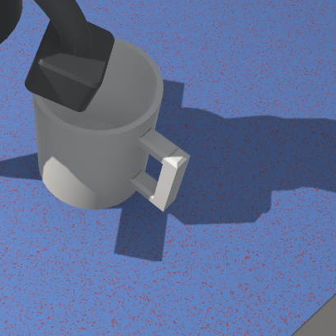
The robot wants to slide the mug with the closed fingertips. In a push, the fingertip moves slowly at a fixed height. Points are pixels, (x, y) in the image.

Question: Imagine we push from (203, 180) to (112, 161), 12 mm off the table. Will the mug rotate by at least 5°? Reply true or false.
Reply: false
